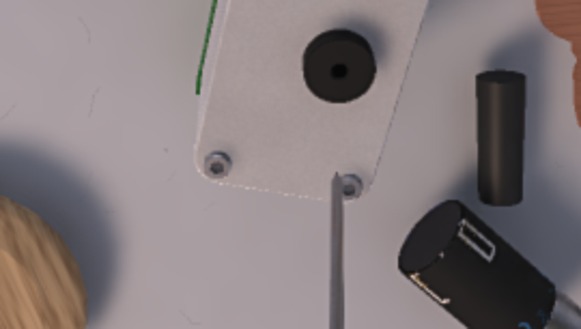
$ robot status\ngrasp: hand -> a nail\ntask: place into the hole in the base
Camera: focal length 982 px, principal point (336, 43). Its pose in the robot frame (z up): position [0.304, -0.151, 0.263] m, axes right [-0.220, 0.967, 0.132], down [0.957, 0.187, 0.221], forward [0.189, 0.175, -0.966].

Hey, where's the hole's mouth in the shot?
(340, 72)
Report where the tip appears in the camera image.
(336, 172)
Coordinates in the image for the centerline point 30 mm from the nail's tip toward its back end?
(336, 288)
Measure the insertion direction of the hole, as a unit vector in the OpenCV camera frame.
[-0.08, -0.42, 0.90]
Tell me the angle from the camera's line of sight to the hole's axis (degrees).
27°
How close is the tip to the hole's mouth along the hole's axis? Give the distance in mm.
40 mm
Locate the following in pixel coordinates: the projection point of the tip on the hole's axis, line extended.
(359, 176)
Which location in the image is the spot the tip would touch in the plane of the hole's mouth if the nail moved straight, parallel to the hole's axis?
(321, 69)
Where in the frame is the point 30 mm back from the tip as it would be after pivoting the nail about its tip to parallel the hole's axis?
(353, 283)
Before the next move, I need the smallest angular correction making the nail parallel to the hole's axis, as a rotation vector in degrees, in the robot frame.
[-4, -2, 1]
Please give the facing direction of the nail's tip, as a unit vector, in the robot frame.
[-0.26, 0.07, -0.96]
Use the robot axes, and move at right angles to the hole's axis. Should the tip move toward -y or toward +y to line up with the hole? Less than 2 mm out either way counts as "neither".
+y
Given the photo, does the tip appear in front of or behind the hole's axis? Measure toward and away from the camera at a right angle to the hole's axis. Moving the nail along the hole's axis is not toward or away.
In front
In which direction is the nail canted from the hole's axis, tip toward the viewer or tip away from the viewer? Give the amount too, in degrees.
Toward, 1°
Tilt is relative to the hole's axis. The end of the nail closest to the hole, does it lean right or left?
It leans right.
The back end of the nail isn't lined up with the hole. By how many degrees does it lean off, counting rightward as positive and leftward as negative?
-5°
